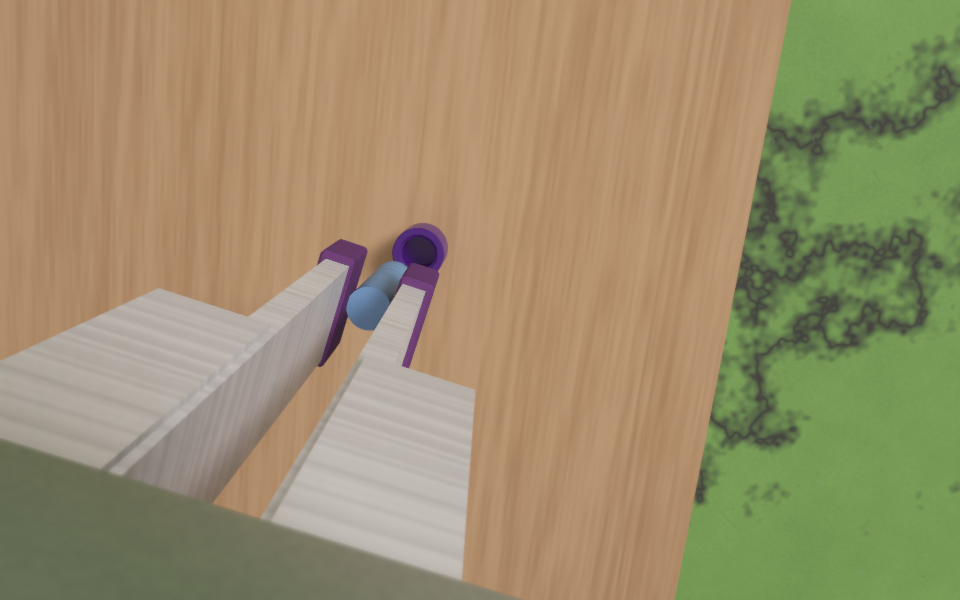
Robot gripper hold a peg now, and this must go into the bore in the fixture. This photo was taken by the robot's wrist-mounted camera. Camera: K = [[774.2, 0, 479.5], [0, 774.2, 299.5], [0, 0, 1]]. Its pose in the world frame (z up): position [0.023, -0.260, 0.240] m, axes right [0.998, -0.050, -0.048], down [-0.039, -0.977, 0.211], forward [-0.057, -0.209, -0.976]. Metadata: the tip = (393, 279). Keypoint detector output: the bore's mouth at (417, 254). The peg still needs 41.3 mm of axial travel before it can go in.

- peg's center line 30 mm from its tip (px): (370, 306)
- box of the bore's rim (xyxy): [401, 237, 434, 270]
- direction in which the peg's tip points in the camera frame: [0.05, -0.21, 0.98]
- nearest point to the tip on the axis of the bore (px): (396, 279)
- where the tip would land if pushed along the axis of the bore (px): (415, 253)
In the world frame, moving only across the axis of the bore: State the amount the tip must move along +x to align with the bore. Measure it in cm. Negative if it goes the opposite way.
0.08
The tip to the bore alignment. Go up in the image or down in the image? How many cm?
0.00 cm
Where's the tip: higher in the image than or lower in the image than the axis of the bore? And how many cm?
0.00 cm
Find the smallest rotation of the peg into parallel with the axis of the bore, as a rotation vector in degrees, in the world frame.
[0, 0, 0]
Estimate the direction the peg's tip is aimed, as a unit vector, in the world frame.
[0.00, 0.00, -1.00]
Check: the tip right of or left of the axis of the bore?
left
